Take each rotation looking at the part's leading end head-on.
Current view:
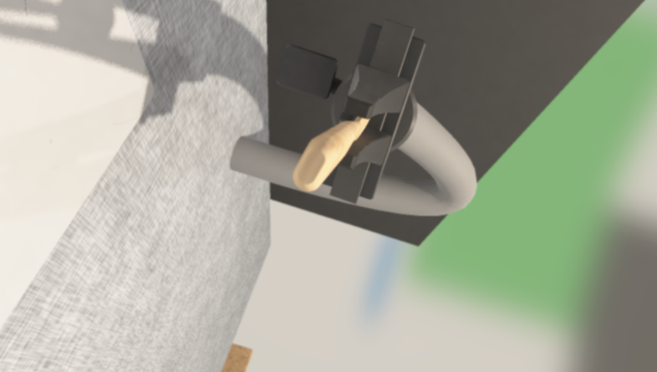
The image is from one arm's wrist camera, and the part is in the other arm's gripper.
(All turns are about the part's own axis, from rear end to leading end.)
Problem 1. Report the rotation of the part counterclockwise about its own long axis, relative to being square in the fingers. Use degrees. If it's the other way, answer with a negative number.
-13
